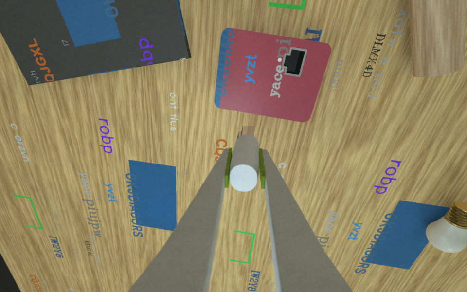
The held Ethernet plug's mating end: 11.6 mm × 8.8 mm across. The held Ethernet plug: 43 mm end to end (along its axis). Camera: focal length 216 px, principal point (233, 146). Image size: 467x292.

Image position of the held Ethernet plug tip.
(248, 135)
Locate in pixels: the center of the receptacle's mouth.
(295, 62)
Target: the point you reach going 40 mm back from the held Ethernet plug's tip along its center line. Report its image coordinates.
(243, 174)
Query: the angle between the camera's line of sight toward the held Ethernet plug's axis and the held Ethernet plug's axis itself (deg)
22 degrees
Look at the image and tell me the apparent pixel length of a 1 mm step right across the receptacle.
1.9
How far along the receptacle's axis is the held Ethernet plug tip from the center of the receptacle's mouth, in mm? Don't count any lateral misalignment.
Unclear from nearly end-on: probably 10 to 24 mm. A look from the side would help.
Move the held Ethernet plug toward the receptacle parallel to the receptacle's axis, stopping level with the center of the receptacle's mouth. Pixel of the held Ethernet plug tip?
(249, 125)
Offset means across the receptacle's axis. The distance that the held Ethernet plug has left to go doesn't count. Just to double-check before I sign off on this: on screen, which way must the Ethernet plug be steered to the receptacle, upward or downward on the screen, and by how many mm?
Upward, 37 mm
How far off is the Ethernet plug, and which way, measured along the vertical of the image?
37 mm toward the bottom
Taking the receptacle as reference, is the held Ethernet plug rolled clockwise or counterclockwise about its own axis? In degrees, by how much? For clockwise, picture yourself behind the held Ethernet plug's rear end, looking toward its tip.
Counterclockwise, 8 degrees
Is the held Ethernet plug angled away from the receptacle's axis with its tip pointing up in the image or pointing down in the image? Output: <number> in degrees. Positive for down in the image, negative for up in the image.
1
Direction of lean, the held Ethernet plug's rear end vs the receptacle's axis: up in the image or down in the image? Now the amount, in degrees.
Up, 1 degree
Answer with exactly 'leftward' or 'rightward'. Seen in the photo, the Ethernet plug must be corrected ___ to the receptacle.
rightward
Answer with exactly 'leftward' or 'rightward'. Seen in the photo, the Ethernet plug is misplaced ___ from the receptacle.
leftward
